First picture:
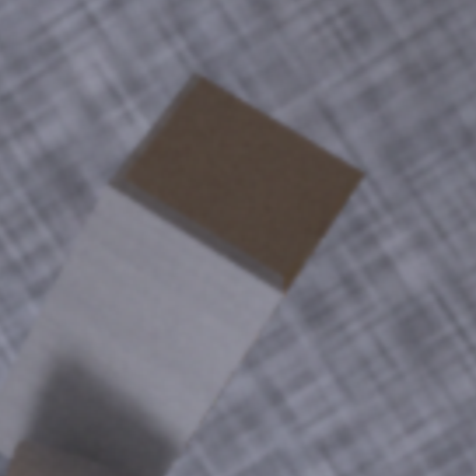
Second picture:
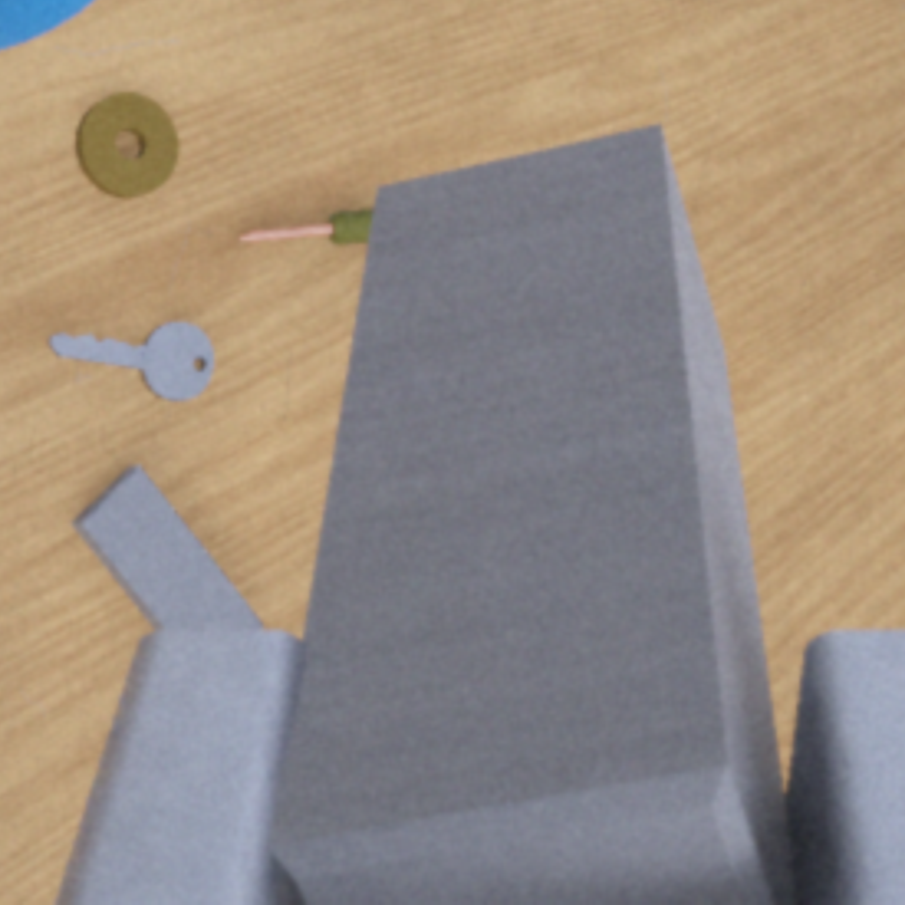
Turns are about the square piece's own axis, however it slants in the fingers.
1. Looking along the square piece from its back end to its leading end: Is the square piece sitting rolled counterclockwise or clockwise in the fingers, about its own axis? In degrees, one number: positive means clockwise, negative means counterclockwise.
-15
